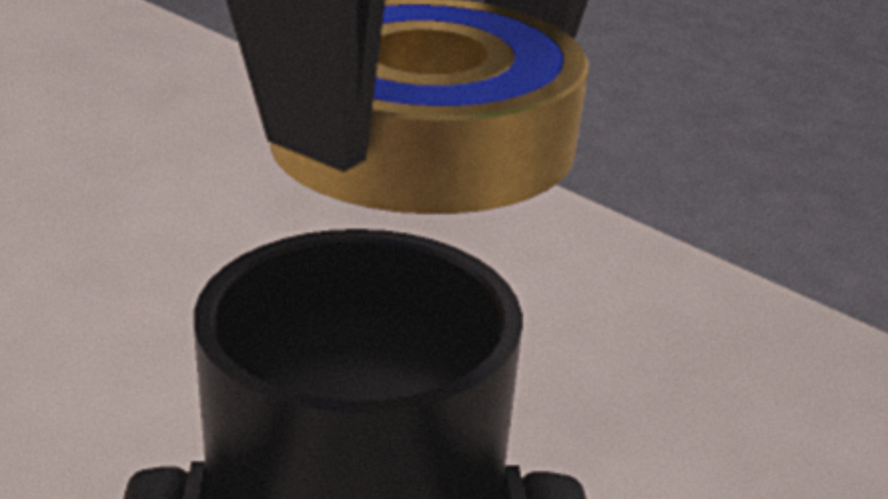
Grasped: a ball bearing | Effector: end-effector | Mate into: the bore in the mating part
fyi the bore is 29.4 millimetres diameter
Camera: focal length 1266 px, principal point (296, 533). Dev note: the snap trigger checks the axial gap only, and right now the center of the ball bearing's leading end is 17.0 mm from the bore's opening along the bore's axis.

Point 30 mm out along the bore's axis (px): (362, 17)
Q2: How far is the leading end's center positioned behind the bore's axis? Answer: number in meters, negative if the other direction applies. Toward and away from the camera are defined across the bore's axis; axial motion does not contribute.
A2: +0.003
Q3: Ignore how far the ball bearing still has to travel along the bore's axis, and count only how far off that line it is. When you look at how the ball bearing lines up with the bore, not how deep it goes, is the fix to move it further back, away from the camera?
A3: No
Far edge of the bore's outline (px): (361, 238)
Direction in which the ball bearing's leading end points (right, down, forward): [-0.01, 0.75, 0.66]
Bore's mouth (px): (357, 311)
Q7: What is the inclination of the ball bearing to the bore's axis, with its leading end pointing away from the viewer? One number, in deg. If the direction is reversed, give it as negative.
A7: -2
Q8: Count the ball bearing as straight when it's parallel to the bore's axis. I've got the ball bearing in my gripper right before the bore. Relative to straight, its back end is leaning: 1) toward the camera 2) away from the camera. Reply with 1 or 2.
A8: 2
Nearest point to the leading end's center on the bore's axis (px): (360, 157)
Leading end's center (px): (420, 143)
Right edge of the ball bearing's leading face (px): (573, 148)
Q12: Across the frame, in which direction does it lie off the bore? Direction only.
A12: right
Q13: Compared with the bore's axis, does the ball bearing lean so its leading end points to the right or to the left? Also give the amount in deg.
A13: 1 degree left
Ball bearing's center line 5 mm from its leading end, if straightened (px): (423, 92)
